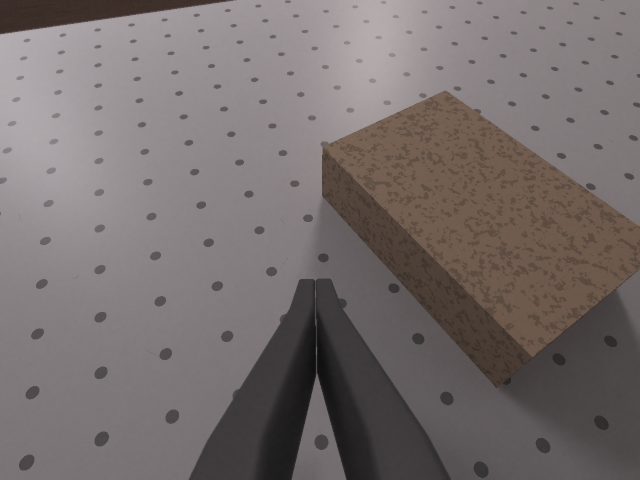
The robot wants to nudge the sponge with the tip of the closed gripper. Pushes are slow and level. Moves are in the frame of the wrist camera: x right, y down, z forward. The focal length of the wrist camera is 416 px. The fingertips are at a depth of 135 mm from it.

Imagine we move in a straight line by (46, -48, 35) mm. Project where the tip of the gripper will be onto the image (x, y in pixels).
(429, 179)

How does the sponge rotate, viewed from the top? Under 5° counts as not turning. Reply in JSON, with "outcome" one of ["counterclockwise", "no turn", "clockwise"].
{"outcome": "clockwise"}
